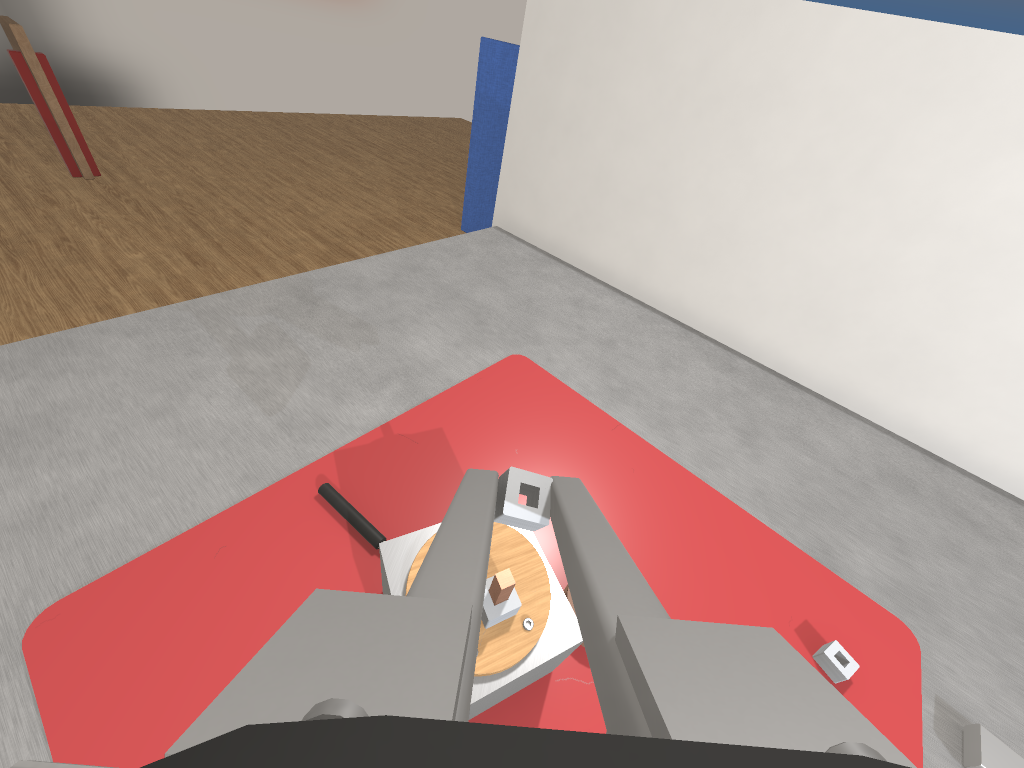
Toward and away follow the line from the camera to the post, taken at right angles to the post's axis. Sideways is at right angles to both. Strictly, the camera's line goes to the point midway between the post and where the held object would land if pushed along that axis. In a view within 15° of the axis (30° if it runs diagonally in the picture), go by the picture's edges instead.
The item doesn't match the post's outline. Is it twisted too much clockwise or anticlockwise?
clockwise
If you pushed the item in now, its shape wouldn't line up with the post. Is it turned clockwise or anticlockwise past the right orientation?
It's turned clockwise past it.
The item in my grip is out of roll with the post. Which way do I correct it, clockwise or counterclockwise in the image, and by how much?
Counterclockwise, by 30°.
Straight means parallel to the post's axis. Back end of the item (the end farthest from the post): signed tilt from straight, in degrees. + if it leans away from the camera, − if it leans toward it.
-11°
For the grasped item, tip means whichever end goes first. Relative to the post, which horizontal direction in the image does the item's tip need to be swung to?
Right
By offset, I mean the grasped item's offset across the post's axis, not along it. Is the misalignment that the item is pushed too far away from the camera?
Yes
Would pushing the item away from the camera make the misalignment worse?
Yes
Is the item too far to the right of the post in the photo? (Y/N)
N
